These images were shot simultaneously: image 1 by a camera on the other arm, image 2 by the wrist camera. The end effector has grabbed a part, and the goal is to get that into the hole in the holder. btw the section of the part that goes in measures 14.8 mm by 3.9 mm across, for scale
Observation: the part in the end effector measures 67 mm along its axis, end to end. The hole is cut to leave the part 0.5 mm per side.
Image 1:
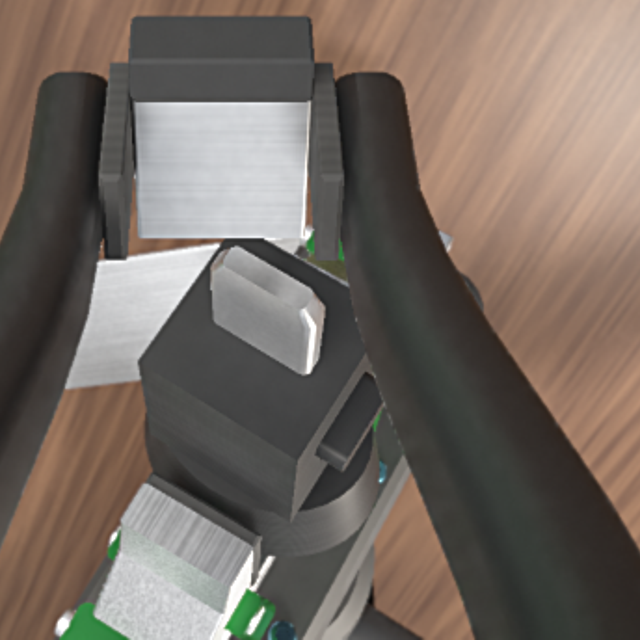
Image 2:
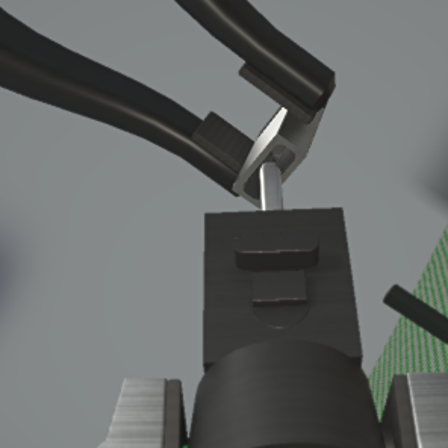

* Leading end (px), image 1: (267, 277)
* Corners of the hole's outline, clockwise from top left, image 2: (278, 141), (298, 155), (258, 202), (239, 189)

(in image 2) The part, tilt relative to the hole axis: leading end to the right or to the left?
Left

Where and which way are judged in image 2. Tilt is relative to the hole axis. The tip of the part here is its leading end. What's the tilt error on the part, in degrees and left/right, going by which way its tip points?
18° left
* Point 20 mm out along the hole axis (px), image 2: (243, 228)
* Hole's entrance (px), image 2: (268, 172)
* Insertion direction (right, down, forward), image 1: [0.00, -0.74, -0.67]
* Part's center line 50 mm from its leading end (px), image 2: (283, 405)

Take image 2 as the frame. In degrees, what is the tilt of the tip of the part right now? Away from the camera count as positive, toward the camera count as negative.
-4°

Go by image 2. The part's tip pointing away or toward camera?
toward

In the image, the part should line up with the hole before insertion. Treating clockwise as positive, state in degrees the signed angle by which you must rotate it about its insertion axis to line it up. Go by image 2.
+33°

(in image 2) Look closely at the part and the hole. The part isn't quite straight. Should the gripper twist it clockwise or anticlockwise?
clockwise

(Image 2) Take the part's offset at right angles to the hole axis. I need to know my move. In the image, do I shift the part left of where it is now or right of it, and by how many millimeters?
Left of it, 1.3 mm

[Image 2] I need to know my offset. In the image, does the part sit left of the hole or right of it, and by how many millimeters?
Right of it, 1.3 mm
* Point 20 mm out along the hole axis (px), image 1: (221, 328)
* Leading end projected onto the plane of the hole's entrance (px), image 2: (282, 156)

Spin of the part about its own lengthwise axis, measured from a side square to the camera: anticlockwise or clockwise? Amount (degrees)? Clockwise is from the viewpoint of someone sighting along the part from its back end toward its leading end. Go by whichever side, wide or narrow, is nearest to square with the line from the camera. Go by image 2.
Clockwise, 2 deg
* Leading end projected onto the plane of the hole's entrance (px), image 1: (269, 213)
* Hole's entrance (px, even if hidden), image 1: (221, 213)

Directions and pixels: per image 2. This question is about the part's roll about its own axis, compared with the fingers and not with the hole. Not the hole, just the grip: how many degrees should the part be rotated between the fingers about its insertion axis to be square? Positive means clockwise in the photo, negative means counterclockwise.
2°

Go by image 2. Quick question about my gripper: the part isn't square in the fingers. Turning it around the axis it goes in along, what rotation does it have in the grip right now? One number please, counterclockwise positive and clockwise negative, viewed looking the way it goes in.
2°
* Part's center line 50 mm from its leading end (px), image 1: (262, 412)

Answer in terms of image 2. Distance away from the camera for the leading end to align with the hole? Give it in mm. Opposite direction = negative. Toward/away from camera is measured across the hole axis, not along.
5.3

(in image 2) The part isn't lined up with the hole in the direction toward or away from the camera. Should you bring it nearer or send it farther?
Farther
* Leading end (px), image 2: (270, 184)

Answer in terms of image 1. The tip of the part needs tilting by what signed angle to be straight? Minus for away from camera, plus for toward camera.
-19°

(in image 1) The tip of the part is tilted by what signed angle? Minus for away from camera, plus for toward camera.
+19°
